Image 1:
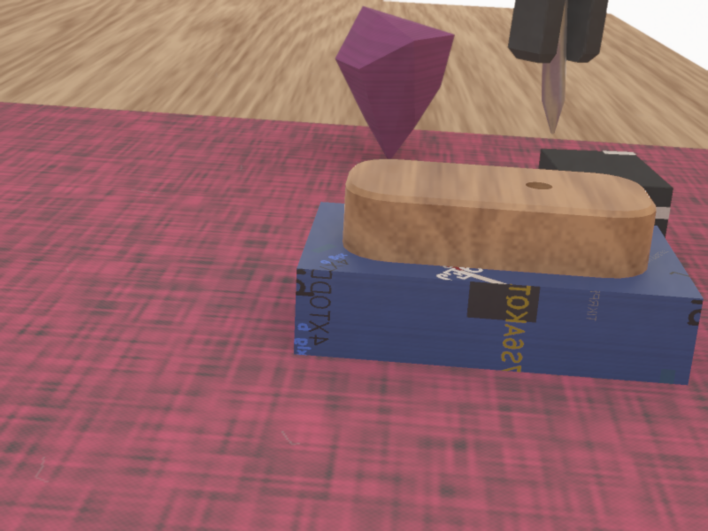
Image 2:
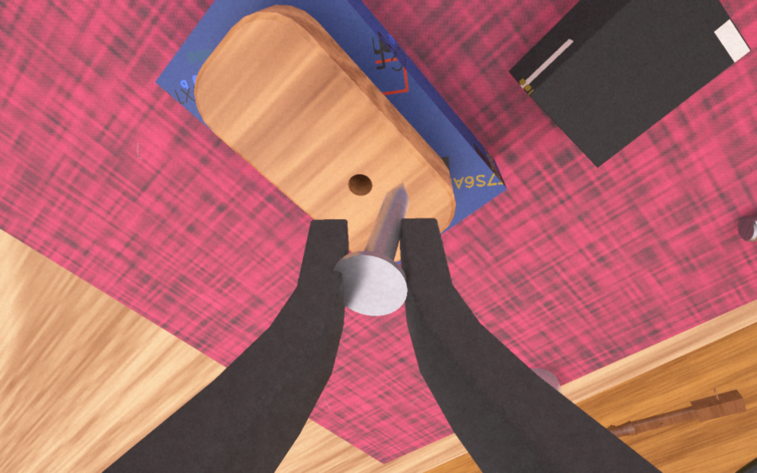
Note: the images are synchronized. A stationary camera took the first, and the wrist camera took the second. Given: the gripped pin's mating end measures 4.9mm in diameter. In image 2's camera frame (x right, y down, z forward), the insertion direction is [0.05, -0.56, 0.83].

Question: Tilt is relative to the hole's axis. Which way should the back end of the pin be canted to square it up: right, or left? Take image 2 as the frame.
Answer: It should be canted right.

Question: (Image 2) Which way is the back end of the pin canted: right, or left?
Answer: It's canted left.

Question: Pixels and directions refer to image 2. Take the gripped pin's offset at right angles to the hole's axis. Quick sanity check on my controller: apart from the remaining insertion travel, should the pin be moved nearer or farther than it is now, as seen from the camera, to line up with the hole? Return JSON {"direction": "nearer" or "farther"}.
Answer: {"direction": "farther"}

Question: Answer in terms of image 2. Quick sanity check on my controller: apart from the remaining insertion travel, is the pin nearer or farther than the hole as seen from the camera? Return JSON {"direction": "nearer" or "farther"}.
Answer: {"direction": "nearer"}

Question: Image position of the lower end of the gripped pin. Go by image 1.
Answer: [552, 133]

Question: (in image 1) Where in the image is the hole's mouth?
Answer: [539, 185]

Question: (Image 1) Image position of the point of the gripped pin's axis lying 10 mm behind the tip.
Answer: [553, 87]

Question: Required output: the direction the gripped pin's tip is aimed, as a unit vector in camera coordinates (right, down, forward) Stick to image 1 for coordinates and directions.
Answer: [0.06, 0.90, 0.42]

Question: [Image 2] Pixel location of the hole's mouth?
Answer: [360, 185]

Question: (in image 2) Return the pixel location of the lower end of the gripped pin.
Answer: [402, 184]

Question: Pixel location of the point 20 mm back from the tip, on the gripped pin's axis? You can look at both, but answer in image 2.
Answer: [384, 237]

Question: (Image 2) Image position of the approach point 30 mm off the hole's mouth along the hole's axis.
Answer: [344, 267]

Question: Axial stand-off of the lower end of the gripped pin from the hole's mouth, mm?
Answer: 8.8 mm

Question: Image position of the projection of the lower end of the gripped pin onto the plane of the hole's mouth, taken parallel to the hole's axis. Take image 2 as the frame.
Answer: [402, 165]

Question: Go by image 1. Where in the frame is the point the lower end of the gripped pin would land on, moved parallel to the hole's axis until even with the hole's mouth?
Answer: [547, 173]

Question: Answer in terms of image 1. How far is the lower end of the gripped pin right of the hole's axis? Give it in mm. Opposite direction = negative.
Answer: 1.5
